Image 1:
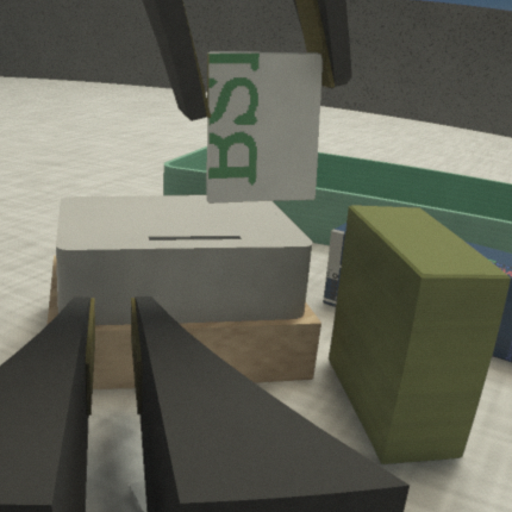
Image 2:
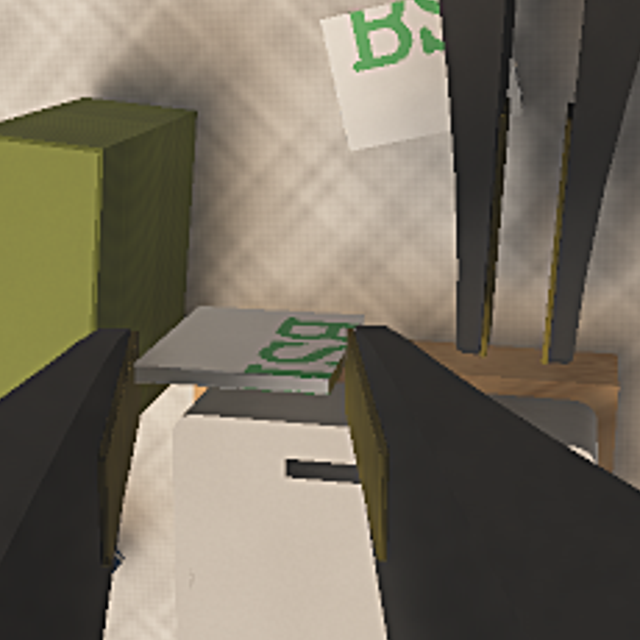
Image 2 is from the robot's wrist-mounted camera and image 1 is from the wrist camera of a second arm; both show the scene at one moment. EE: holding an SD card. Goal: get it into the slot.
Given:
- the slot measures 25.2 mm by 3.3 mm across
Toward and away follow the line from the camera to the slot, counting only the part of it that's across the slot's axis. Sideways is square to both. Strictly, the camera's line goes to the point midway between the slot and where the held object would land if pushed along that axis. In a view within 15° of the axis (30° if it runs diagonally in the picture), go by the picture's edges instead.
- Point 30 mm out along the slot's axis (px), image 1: (199, 127)
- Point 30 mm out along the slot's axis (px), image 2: (323, 558)
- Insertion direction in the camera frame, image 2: [0.21, -0.24, 0.95]
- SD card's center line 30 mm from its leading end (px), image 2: (233, 375)
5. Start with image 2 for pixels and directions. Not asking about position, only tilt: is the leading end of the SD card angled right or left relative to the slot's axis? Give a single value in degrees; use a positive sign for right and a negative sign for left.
-1
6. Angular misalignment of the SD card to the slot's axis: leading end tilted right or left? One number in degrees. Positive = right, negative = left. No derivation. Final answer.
-1
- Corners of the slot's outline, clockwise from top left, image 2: (284, 458), (439, 472), (438, 491), (284, 477)
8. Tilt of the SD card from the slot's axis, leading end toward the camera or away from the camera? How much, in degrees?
Away, 3°
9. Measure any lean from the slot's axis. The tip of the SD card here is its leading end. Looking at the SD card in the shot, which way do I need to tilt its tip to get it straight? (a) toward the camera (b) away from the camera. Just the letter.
a
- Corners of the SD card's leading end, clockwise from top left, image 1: (206, 200), (311, 196), (314, 199), (208, 203)
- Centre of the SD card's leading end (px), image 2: (281, 317)
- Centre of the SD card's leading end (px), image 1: (261, 200)
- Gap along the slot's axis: 19.2 mm
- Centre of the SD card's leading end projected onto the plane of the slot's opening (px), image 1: (255, 281)
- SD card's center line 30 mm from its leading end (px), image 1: (265, 62)
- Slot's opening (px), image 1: (195, 237)
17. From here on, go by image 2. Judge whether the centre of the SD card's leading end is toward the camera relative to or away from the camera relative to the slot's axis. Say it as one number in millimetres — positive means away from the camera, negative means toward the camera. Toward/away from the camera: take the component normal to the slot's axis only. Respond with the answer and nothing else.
-23.4
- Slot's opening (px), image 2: (360, 474)
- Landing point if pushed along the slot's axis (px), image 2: (309, 283)
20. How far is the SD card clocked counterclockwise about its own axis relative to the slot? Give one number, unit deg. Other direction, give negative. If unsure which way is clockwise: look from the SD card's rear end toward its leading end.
0
